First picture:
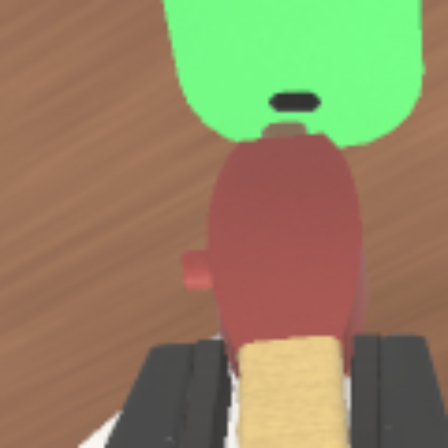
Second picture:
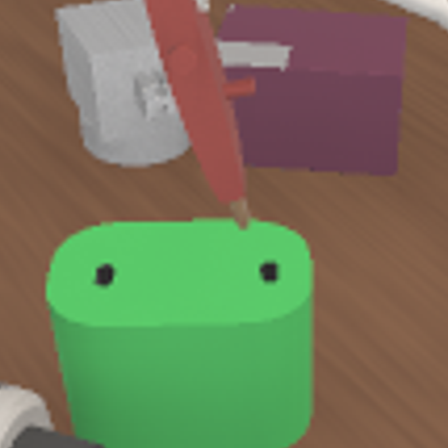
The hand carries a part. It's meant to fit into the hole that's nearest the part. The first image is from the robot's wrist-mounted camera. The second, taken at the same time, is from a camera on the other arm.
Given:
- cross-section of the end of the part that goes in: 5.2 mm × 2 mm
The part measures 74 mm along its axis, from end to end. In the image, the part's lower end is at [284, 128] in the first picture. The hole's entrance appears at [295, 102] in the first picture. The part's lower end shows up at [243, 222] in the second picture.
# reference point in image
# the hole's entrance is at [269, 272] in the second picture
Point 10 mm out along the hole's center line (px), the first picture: [291, 155]
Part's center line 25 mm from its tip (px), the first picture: [287, 232]
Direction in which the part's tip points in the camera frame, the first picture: [-0.12, -0.57, 0.81]
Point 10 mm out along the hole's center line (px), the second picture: [268, 221]
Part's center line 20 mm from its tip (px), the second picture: [207, 106]
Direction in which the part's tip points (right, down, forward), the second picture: [0.19, 0.77, 0.60]
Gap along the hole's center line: 10.0 mm
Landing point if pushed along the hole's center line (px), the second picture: [246, 273]
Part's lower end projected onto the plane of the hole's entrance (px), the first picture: [288, 75]
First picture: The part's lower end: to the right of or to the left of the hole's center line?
Left
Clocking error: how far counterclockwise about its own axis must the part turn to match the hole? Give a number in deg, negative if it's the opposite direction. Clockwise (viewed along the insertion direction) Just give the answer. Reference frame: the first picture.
-1
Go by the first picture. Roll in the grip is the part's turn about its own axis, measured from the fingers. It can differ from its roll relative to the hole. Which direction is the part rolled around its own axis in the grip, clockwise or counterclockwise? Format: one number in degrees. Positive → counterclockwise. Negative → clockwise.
1
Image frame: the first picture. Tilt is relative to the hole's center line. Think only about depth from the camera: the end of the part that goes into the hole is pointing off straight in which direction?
Away from the camera
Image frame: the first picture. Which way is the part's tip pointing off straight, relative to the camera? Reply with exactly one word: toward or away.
away
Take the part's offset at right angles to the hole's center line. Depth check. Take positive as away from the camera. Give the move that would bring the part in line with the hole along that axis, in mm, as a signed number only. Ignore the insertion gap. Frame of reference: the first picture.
+3.7
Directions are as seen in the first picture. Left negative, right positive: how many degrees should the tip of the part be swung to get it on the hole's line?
2°
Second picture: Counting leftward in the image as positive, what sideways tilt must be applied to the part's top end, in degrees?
-13°
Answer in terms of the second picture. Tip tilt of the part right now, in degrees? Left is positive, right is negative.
-13°
